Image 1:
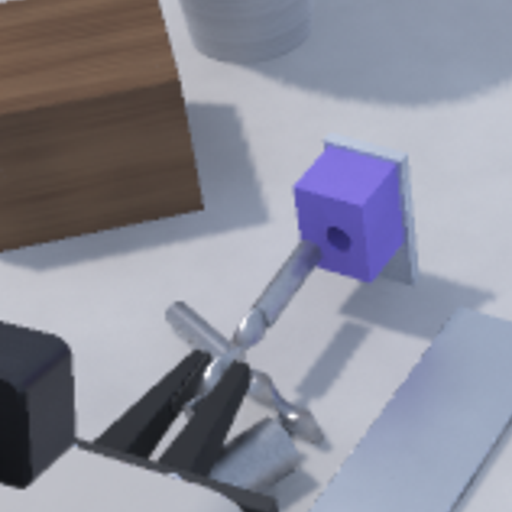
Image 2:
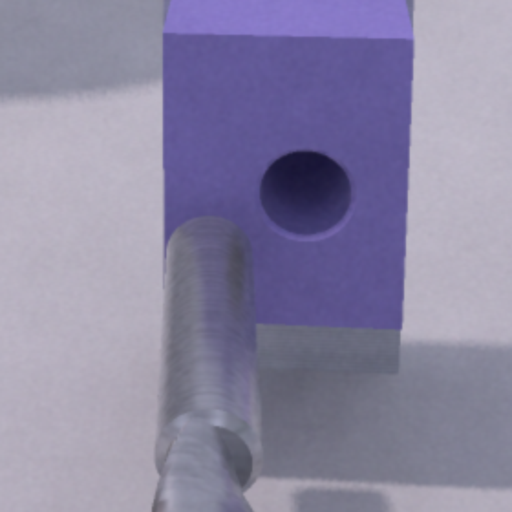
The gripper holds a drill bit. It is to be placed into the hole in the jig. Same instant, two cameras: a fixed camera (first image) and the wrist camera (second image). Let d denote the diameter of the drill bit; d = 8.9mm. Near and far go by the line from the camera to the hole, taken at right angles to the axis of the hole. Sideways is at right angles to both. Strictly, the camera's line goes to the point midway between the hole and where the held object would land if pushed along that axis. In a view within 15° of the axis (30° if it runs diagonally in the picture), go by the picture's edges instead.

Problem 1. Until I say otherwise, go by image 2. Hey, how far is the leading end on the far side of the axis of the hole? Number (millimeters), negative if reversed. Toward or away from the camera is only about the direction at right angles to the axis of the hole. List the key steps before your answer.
Image 2: leading end at [209, 250], hole at [305, 195]
Image 1: leading end at [311, 249], hole at [338, 240]
Let g be the gap along the axis, d the offset away from image 2's camera, and s the offset to the right in image 2
s ≈ -9.5 mm
In image 2 it looks 5.6 mm out along the axis: 0.43 g + 0.9 d + 0.06 s = 5.6
In image 1 it looks 7.8 mm out along the axis: 0.77 g + 0.54 d - 0.34 s = 7.8
Solving: g = 1.7 mm, d = 6.0 mm
Answer: +6.0
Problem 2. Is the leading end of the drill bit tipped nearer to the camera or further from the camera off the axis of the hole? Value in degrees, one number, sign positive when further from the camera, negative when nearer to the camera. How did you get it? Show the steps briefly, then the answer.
If it were straight, the drill bit would be seen about 27° from end-on
It's seen about 28° from end-on
Its back end leans 28 - 27 = 1° further from the camera, so its leading end points nearer to the camera
Answer: -1
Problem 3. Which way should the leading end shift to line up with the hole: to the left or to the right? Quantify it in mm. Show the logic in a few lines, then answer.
Leading end at [209, 250], hole at [305, 195]
Gap along the axis ≈ 1.5 mm
Pushed straight in, it lands at [210, 243]
Its miss has a component of 92.6 px to the left
Scale that way ≈ 9.73 px/mm
Offset = 92.6 / 9.73 = 9.5 mm
Answer: right, 9.5 mm
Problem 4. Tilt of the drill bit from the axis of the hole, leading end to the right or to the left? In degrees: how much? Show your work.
Leading end at [209, 250]
30 mm back along its center line: [208, 423]
If it were straight, that would be at [190, 418]
The difference has a component of 18.7 px to the right
At about 11.94 px/mm, that's 18.7 / 11.94 = 1.6 mm
Its back end leans asin(1.6 / 30) = 3° that way, so its leading end points to the left
Answer: left, 3°
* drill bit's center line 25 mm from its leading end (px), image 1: [274, 298]
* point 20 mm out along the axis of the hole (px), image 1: [306, 278]
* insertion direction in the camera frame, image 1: [0.46, -0.60, 0.65]
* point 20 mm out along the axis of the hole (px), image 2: [307, 291]
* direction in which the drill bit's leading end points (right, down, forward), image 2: [0.04, -0.28, 0.96]
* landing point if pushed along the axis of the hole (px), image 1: [313, 246]
